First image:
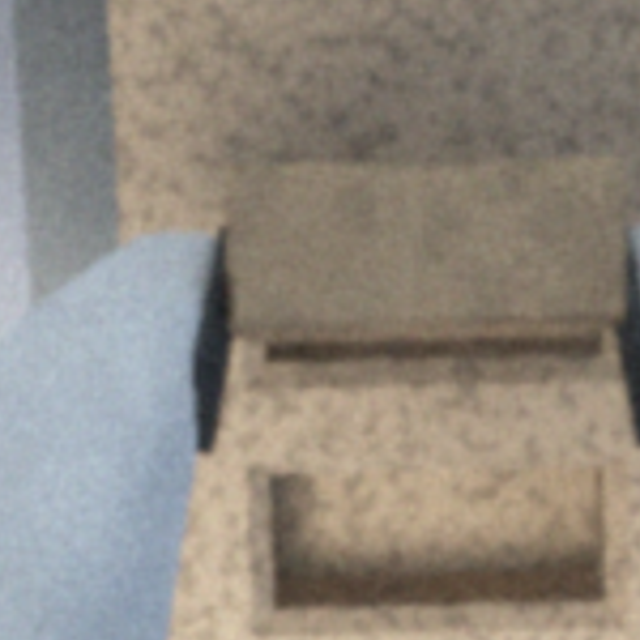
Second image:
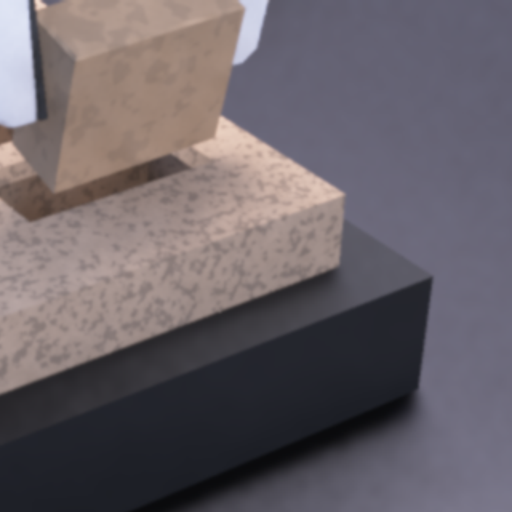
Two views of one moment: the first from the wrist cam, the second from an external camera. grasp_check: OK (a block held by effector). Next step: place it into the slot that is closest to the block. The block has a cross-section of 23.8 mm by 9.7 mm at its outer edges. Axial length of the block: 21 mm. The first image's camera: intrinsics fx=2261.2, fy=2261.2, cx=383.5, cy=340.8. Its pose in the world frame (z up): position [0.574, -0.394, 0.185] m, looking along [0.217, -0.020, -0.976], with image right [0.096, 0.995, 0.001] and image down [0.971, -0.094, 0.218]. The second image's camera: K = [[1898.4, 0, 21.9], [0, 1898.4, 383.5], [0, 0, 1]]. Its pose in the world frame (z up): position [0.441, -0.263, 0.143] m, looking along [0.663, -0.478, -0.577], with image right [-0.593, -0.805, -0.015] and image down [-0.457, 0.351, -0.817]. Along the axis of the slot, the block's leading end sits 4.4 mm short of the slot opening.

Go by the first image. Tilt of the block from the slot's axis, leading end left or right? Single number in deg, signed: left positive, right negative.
1
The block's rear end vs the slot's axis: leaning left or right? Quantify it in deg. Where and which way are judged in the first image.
1 deg right
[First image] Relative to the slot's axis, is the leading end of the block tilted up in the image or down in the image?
down
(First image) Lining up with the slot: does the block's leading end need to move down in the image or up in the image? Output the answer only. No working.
down
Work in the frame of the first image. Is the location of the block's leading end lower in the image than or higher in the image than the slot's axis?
higher
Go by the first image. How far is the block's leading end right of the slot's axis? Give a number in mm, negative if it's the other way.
-1.3
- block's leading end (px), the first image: [415, 268]
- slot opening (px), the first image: [433, 293]
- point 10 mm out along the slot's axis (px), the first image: [436, 322]
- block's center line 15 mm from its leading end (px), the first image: [423, 250]
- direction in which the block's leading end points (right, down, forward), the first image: [-0.02, 0.04, 1.00]
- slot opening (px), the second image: [93, 169]
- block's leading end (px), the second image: [114, 143]
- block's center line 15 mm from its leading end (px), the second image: [131, 47]
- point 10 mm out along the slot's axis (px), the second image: [94, 96]
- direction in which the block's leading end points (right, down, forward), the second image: [-0.10, 0.66, 0.75]
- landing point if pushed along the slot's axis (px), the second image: [113, 174]
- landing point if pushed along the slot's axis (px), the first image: [414, 257]
